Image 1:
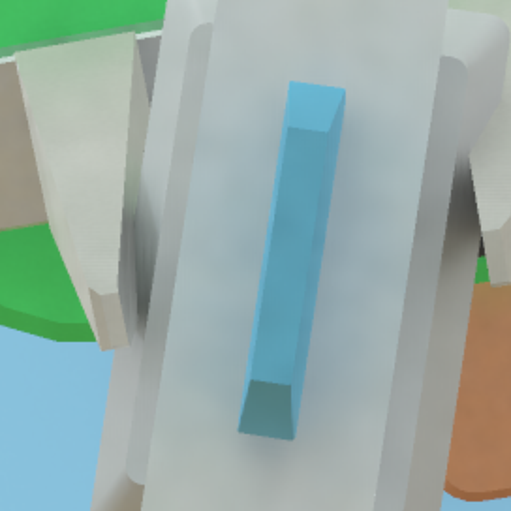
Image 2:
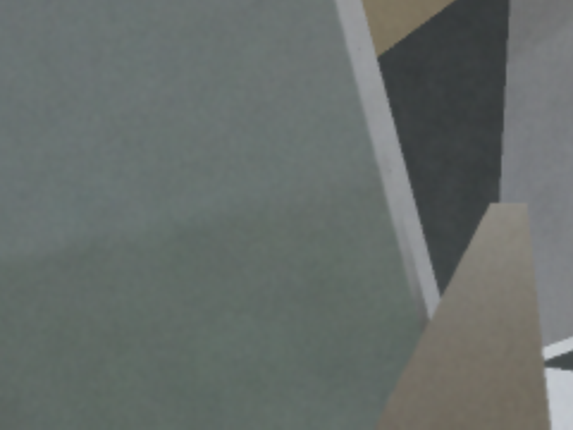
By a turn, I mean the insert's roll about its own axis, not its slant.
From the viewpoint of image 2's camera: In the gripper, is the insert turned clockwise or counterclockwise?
Counterclockwise

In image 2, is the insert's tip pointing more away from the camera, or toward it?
Away

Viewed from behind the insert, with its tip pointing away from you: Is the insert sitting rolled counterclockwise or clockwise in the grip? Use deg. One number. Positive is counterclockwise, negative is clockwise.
18
